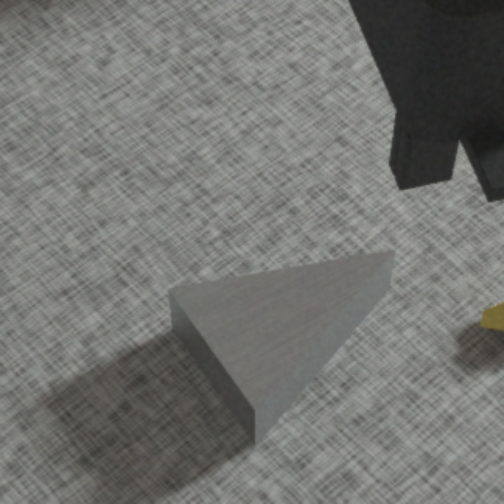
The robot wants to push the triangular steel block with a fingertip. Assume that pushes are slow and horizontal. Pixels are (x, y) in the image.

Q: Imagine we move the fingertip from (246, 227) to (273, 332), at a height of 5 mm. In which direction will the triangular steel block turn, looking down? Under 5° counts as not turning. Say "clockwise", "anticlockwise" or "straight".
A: straight
